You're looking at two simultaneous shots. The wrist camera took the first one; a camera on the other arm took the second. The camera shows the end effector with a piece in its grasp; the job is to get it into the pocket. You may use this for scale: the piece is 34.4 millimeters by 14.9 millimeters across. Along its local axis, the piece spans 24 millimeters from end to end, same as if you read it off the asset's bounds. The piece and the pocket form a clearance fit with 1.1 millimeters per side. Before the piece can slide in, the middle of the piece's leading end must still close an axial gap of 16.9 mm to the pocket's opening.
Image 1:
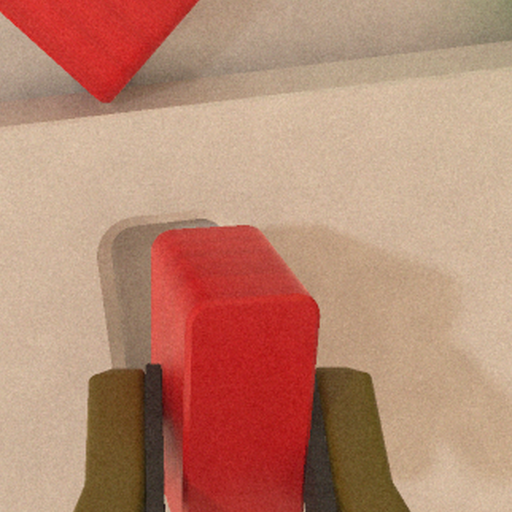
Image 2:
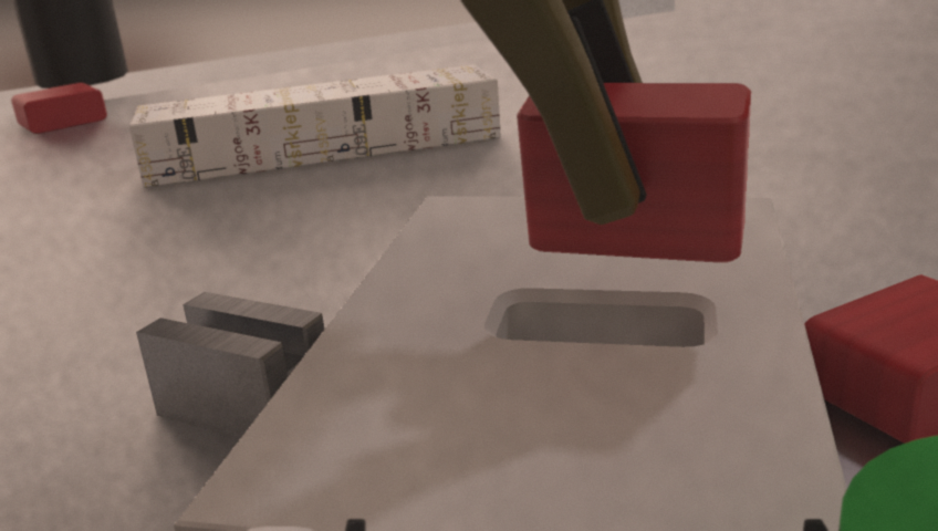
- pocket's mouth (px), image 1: (178, 342)
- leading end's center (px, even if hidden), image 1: (204, 349)
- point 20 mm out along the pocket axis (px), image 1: (183, 404)
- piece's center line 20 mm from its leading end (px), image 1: (239, 420)
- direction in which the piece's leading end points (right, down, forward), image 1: [-0.13, -0.48, 0.86]
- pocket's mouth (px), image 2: (600, 315)
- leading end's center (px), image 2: (635, 236)
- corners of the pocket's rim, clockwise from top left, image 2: (508, 291), (704, 297), (706, 342), (491, 333)
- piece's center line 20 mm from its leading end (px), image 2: (633, 125)
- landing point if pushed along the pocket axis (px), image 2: (635, 325)
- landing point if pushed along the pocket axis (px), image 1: (198, 300)

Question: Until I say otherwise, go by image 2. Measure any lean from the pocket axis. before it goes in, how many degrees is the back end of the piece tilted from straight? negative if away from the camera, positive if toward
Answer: +8.3°

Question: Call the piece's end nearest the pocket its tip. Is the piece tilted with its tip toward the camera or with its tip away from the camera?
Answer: It's tilted 8.3° with its tip away from the camera.

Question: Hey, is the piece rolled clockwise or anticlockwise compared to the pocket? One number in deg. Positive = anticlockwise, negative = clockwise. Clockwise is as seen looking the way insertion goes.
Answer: -6.0

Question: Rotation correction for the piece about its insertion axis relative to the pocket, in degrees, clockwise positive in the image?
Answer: -6.0

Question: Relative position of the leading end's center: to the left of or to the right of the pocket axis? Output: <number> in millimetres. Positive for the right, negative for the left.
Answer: 6

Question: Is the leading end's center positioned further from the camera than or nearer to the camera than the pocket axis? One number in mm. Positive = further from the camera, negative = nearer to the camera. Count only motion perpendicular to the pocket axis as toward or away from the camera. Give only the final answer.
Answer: -4

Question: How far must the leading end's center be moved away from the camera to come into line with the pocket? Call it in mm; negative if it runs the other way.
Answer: 4

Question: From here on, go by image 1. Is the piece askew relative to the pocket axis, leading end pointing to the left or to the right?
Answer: left

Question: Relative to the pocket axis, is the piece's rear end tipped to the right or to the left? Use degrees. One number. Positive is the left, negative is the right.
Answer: -8.4

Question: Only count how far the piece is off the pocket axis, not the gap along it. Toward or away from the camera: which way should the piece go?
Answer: Away from the camera

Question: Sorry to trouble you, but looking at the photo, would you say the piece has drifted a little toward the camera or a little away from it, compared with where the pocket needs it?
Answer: toward
